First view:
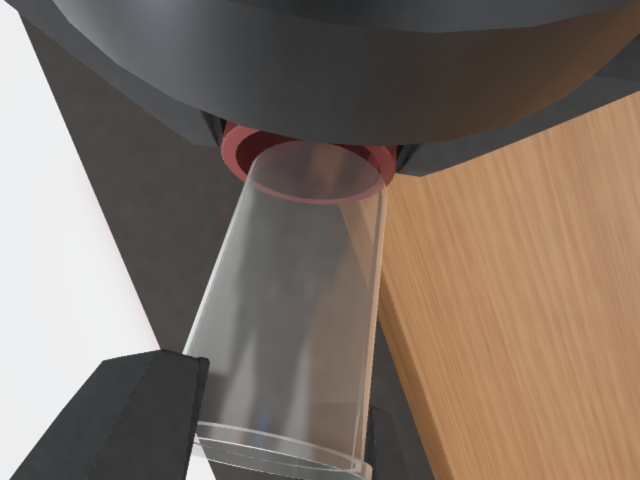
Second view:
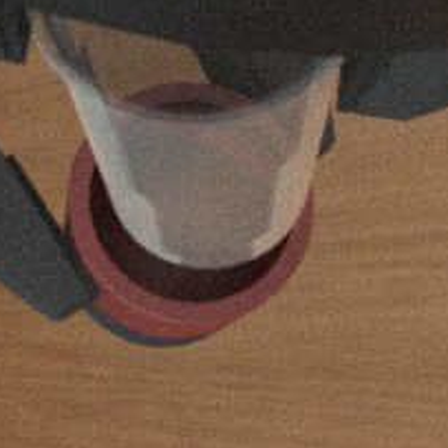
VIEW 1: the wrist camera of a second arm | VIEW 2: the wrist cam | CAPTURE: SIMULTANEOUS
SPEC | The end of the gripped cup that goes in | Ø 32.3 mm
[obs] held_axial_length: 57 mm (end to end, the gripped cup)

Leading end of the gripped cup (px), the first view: (317, 191)
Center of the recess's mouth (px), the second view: (193, 199)
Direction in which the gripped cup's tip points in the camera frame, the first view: [0.17, -0.83, 0.53]
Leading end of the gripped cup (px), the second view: (208, 172)
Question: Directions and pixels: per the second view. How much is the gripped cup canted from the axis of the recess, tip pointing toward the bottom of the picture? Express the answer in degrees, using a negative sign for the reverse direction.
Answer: 7
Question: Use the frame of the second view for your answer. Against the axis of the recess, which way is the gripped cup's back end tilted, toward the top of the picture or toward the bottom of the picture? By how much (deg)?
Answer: 7° up
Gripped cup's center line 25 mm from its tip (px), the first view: (295, 287)
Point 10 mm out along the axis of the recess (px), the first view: (302, 206)
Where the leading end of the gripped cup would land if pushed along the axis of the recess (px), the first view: (320, 166)
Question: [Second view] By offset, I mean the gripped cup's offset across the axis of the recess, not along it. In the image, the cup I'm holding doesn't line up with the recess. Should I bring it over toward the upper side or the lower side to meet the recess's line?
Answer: lower
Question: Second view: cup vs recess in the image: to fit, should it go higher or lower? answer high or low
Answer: low
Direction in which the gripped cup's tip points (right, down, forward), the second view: [0.03, 0.30, 0.95]
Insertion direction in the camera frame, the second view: [-0.15, 0.17, 0.97]
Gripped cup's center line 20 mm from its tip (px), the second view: (205, 117)
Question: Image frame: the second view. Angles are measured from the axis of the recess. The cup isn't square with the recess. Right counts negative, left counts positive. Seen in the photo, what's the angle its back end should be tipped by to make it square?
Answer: -11°
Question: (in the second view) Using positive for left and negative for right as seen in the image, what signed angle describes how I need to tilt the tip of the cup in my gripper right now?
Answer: 11°
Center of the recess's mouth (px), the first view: (307, 168)
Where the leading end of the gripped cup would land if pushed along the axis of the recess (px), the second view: (202, 182)
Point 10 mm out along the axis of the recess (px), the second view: (202, 184)
